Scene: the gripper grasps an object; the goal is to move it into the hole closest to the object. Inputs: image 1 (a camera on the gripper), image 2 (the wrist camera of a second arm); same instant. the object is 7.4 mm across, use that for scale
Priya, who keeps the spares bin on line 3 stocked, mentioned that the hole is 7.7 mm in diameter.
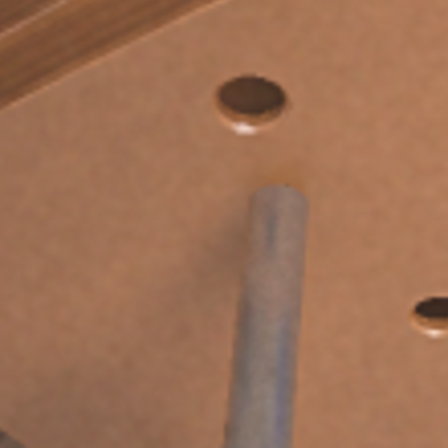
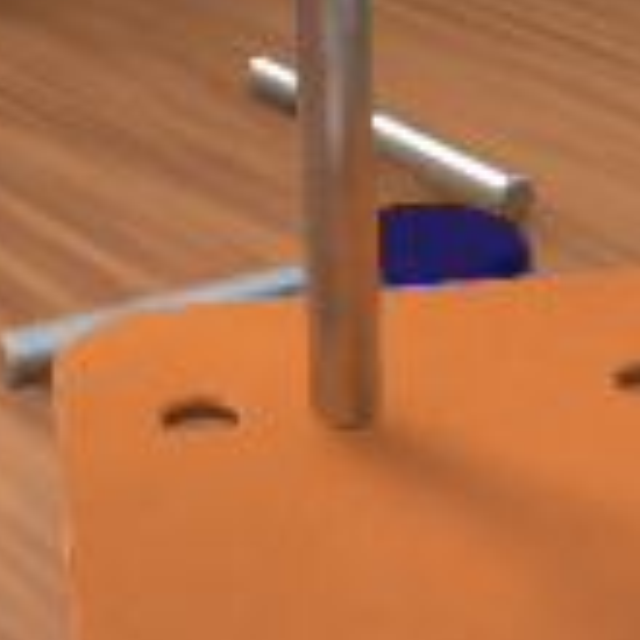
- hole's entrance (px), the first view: (250, 105)
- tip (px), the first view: (279, 201)
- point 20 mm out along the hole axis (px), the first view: (241, 244)
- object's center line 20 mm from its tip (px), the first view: (266, 340)
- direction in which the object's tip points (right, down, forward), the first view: [-0.01, -0.80, 0.60]
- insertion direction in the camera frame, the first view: [-0.05, -0.79, 0.61]
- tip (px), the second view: (346, 413)
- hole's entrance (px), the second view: (200, 414)
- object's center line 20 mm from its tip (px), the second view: (339, 228)
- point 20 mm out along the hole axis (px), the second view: (190, 228)
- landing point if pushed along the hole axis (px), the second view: (347, 425)
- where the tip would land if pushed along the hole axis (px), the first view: (279, 193)

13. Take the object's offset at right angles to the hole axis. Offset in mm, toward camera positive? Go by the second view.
3.9 mm

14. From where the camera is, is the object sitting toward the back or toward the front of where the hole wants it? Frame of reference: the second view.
front

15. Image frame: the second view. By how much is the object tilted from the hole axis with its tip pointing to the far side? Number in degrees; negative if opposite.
3

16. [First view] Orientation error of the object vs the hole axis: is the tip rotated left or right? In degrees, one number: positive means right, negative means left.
2

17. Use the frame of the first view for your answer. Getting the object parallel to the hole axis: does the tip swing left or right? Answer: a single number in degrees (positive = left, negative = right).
2

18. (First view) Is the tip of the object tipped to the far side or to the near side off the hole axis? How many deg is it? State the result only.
near side, 1°
